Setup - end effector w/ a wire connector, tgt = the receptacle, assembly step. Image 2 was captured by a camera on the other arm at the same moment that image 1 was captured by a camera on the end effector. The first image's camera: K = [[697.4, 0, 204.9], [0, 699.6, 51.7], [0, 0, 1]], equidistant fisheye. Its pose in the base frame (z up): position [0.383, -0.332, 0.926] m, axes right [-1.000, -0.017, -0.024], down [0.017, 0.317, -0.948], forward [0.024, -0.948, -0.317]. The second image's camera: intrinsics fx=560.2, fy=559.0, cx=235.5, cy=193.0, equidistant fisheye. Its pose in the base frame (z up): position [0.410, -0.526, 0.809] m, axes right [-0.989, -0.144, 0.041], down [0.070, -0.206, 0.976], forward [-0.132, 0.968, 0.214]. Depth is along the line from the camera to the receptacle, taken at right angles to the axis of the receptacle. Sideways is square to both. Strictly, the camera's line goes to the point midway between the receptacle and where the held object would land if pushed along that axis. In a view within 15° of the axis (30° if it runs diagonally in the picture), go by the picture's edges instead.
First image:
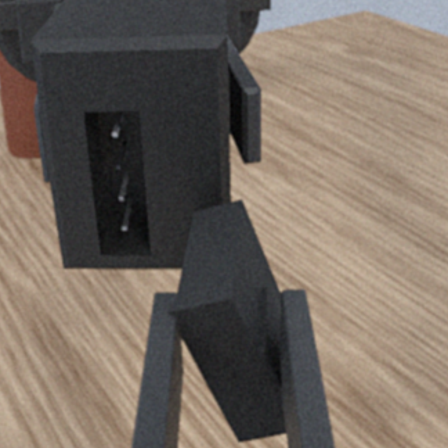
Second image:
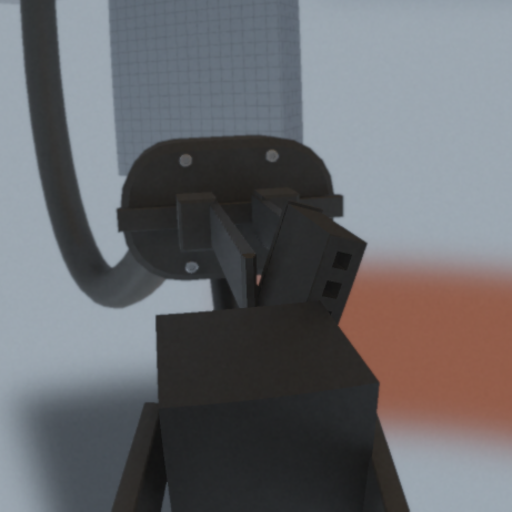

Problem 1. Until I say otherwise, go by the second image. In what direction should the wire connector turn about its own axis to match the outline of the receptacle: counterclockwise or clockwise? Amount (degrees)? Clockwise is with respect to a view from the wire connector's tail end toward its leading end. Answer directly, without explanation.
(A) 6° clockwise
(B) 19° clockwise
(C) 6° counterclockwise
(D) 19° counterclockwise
B
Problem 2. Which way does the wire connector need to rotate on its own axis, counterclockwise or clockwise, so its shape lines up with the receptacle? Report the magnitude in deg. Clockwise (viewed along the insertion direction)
19° clockwise
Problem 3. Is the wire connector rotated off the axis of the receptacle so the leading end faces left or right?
right
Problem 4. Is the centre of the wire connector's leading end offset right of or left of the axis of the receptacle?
right
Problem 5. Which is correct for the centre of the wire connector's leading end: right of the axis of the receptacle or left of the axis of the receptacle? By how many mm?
25.0 mm right
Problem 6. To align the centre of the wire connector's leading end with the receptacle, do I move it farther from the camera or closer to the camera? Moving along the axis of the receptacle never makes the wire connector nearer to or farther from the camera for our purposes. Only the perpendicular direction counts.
farther
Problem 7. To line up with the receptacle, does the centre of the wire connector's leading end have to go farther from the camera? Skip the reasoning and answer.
yes
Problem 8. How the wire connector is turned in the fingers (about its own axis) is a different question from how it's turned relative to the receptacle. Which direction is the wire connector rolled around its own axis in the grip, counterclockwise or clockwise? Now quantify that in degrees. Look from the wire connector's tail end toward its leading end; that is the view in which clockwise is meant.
19° counterclockwise
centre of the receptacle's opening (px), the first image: (118, 187)
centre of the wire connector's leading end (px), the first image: (245, 267)
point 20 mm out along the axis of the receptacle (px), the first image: (100, 257)
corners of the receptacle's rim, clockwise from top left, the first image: (83, 111), (139, 110), (151, 255), (100, 255)
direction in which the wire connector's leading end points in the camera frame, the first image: [0.10, -0.32, 0.94]
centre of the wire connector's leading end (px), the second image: (326, 303)
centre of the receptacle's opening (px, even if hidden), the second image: (224, 388)
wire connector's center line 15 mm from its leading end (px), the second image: (301, 277)
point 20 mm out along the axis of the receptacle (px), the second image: (213, 342)
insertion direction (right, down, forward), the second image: [0.14, 0.21, -0.97]
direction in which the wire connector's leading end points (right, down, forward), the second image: [0.22, 0.20, -0.95]
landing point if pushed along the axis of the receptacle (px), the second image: (328, 305)
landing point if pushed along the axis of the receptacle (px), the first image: (244, 264)
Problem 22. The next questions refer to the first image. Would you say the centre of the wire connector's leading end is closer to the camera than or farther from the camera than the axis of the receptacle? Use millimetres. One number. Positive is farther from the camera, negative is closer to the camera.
13.5
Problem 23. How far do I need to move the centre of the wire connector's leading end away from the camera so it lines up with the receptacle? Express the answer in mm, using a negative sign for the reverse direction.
-13.5
